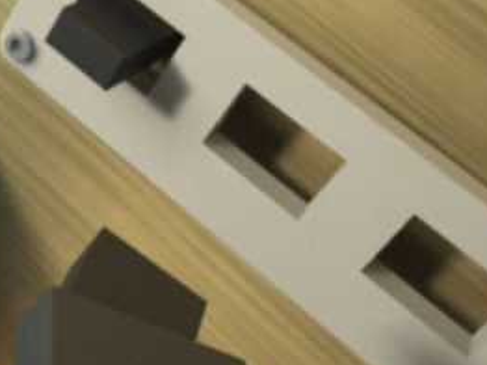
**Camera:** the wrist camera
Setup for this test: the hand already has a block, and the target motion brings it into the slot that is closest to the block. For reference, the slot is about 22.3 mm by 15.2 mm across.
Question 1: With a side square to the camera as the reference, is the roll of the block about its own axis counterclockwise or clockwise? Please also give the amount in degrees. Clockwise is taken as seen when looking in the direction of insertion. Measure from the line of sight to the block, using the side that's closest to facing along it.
13.9° clockwise
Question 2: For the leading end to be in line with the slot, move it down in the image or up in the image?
Down
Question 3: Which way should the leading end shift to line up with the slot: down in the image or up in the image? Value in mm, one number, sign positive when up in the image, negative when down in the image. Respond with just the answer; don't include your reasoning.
-5
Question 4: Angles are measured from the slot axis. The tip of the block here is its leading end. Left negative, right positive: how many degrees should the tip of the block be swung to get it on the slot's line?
9.8°
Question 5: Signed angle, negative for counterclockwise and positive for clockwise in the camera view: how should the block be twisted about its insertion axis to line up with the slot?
-3.0°
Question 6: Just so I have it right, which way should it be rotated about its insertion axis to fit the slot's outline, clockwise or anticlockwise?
Anticlockwise
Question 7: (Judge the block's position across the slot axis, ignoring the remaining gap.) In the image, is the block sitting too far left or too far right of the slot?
Right
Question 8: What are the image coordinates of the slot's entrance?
(271, 151)
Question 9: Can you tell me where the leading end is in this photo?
(139, 281)
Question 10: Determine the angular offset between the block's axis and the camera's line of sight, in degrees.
40.0
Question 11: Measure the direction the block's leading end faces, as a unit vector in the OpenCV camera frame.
[0.31, -0.37, 0.88]
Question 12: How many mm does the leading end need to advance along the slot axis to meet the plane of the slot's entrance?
60 mm
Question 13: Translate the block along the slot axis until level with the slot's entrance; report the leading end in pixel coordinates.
(280, 127)
